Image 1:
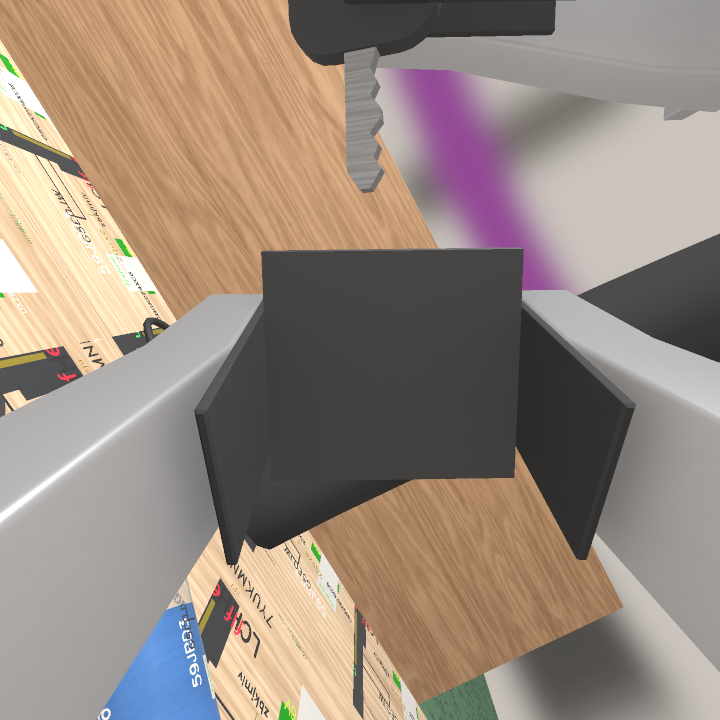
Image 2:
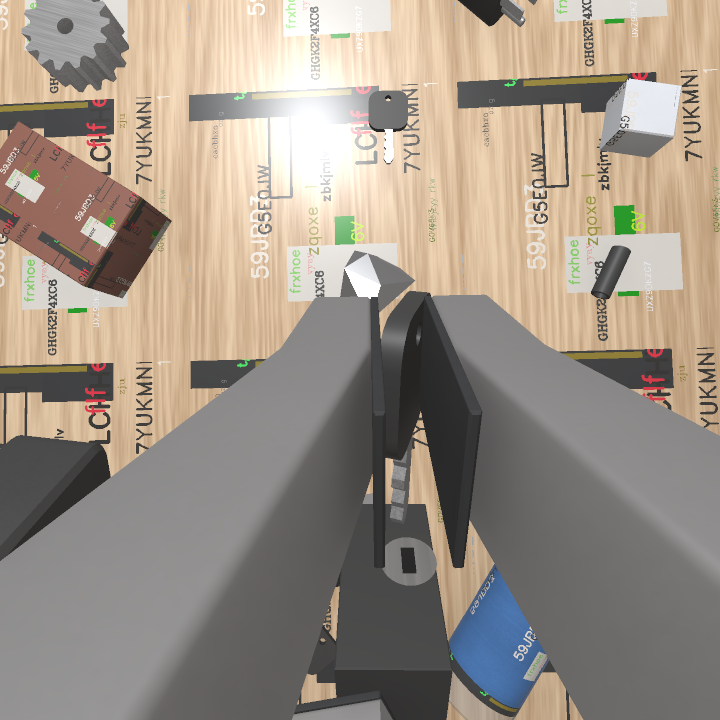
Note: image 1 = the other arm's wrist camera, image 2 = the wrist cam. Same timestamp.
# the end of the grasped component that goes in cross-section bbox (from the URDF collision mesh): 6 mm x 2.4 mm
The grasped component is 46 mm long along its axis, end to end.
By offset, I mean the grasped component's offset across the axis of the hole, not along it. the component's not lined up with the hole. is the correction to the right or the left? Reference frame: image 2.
to the right
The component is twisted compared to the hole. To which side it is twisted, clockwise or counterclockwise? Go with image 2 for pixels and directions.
Clockwise
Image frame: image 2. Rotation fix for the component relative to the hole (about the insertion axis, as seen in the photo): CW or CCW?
CCW
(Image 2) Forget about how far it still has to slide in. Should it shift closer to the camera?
Yes
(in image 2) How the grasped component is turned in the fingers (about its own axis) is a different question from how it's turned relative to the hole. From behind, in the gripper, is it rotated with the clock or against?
with
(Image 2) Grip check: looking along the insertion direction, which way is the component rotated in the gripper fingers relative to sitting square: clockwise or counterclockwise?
Clockwise
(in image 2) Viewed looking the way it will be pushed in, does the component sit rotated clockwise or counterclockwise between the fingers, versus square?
clockwise
